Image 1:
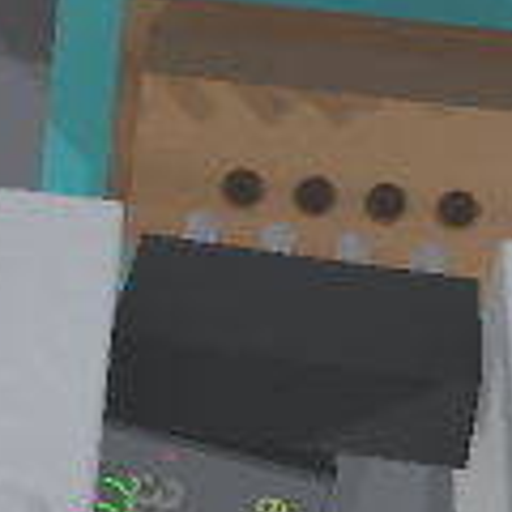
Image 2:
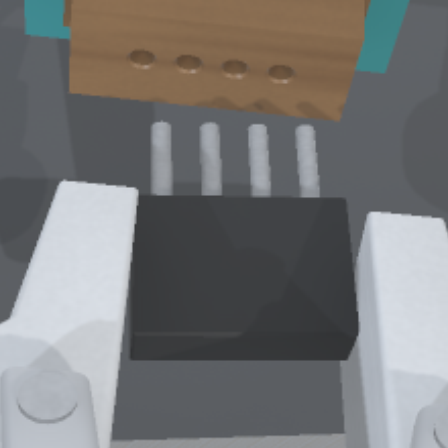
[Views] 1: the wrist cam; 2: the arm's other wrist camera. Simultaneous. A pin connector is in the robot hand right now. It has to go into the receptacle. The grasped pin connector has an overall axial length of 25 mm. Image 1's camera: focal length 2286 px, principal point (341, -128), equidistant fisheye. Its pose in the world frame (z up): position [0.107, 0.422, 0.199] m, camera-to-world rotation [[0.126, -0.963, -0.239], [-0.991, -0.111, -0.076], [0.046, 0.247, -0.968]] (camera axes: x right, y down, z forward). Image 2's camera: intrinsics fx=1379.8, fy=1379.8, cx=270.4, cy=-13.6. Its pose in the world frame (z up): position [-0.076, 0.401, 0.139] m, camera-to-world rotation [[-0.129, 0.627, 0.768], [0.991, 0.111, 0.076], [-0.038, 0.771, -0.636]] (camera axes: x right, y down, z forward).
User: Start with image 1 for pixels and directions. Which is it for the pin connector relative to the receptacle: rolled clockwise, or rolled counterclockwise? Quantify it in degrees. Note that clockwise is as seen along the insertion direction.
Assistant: 0 deg
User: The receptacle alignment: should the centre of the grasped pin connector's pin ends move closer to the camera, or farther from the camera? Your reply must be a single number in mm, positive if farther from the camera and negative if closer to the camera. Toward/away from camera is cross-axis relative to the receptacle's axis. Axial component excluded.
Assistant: 0.6
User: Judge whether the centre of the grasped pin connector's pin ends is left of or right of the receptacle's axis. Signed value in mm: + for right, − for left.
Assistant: -2.8
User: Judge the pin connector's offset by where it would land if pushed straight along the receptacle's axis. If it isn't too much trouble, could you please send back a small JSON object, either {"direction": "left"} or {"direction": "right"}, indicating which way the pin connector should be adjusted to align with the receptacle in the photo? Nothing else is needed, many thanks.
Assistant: {"direction": "right"}
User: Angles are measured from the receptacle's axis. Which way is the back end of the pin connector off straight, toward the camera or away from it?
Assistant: Toward the camera, by 2°.
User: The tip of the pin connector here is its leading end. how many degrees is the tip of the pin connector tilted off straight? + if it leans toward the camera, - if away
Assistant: -2°
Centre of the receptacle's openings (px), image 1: (350, 199)
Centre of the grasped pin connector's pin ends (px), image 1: (314, 240)
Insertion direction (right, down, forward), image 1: [-0.05, -0.25, 0.97]
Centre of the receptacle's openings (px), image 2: (211, 67)
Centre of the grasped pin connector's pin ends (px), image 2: (233, 128)
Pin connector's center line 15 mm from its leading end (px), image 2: (239, 256)
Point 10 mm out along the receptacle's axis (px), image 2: (205, 144)
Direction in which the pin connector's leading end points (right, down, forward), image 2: [-0.06, -0.78, 0.62]
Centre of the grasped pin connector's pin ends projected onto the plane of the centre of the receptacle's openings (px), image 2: (237, 69)
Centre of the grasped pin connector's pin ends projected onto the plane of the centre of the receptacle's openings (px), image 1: (310, 196)
